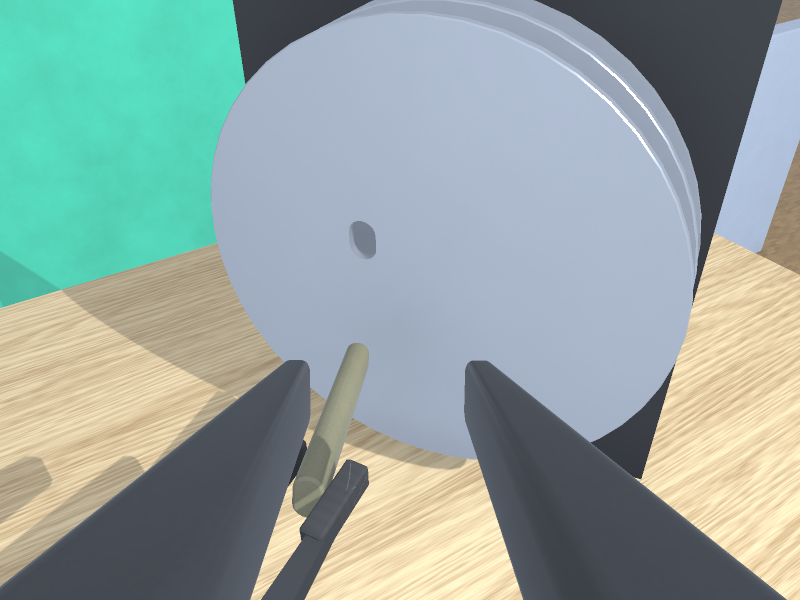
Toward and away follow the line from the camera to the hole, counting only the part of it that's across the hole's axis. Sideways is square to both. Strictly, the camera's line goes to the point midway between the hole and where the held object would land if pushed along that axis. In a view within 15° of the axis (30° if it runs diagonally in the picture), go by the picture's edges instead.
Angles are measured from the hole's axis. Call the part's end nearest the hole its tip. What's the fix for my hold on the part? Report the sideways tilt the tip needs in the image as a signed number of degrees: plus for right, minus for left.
6°

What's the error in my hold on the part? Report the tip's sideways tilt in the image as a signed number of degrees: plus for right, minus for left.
-6°

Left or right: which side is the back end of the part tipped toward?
Right

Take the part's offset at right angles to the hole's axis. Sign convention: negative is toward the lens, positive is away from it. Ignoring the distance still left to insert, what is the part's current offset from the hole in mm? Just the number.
29.3

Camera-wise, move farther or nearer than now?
Nearer

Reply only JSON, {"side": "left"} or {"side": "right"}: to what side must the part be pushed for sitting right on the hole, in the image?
{"side": "left"}

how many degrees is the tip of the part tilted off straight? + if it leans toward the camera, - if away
-20°

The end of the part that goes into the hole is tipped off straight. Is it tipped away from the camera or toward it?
away

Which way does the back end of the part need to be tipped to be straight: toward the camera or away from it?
The back end needs to be tipped away from the camera.
